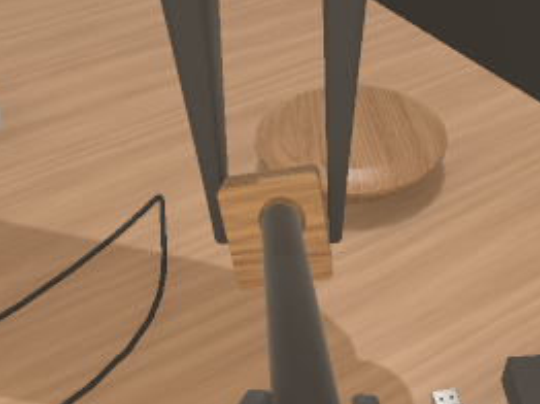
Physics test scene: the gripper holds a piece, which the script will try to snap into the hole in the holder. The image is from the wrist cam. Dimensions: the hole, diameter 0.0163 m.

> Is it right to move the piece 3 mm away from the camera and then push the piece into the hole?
No. Swing the piece's rear end 5 deg left, pivoting on its tip. Then make that move, and slide it straight in.
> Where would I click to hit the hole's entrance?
(282, 221)
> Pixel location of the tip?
(280, 223)
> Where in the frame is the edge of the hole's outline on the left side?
(258, 215)
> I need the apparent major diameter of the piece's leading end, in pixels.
39
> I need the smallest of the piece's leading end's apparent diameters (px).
38
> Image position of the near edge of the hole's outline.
(286, 197)
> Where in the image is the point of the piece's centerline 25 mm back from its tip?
(284, 248)
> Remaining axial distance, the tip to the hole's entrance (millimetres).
12 mm
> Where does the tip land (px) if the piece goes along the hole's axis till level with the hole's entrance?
(282, 213)
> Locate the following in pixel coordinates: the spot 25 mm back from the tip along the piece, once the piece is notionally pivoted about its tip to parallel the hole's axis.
(276, 247)
